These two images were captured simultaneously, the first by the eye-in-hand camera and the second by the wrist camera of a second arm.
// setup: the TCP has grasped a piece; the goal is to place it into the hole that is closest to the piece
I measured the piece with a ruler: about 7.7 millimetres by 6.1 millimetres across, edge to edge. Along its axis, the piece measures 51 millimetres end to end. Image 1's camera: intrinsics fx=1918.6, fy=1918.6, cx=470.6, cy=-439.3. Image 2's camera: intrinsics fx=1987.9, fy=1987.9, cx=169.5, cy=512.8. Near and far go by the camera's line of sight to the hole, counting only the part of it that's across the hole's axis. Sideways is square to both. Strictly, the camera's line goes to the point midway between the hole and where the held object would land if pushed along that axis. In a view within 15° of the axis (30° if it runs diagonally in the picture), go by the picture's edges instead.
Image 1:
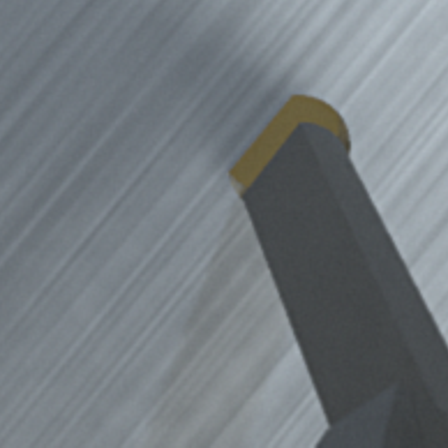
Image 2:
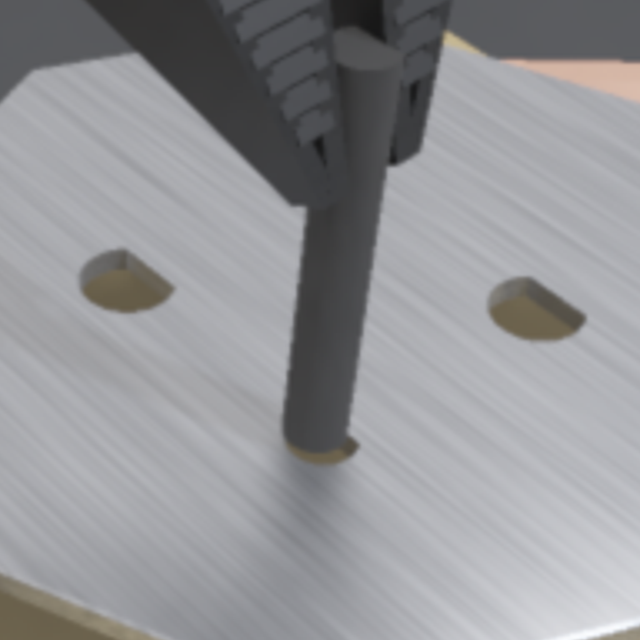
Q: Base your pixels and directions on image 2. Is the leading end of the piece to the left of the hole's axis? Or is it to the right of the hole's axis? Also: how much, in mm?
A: 1.0 mm left

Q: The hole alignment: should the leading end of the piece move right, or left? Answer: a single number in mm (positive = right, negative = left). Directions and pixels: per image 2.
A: 1.0

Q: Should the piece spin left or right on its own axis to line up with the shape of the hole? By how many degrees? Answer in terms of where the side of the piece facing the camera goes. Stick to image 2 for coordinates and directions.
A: 1° left

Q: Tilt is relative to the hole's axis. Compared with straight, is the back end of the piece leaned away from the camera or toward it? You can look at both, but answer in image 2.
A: Away from the camera

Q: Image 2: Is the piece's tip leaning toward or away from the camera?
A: It's leaning toward the camera.

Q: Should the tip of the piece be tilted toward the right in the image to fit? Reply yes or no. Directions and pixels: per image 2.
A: yes
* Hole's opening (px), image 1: (289, 154)
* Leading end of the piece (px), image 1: (295, 175)
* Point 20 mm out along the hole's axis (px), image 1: (363, 305)
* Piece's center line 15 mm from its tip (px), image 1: (342, 282)
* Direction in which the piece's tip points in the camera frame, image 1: [-0.28, -0.13, 0.95]
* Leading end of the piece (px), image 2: (314, 430)
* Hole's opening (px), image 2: (322, 437)
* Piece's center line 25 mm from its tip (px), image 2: (337, 257)
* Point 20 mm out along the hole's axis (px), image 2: (334, 306)
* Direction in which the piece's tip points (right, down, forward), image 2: [-0.04, 0.70, 0.72]
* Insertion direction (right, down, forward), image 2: [-0.01, 0.68, 0.73]
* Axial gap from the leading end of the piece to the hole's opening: 1.2 mm
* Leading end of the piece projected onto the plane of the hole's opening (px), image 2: (313, 437)
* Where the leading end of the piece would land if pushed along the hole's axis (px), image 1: (291, 167)

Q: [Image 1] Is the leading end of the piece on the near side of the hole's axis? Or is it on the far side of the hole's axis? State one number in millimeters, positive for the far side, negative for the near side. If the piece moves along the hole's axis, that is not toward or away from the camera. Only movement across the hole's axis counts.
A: 0.9

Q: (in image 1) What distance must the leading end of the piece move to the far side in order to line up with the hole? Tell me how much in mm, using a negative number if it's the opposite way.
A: -0.9
